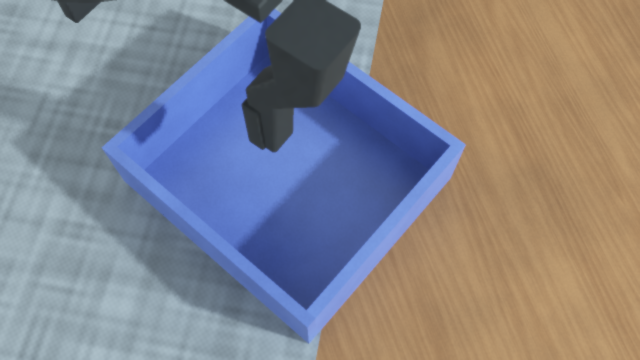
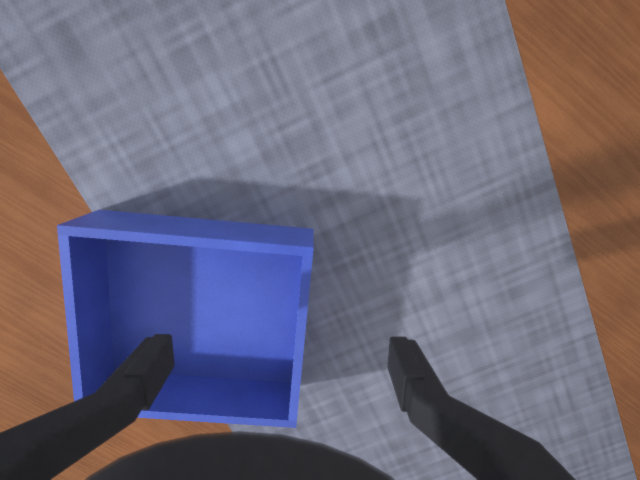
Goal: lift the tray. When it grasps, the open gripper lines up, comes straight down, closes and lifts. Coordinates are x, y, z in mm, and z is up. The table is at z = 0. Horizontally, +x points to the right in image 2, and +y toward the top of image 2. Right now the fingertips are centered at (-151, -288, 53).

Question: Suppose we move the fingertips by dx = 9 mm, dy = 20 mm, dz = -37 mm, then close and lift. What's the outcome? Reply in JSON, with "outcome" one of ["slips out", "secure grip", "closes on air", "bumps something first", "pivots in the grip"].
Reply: {"outcome": "secure grip"}

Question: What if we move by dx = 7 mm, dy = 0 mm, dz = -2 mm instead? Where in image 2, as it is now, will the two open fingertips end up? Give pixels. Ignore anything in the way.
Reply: (195, 347) and (407, 349)

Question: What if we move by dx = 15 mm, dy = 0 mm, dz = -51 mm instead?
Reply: (239, 292) and (397, 294)
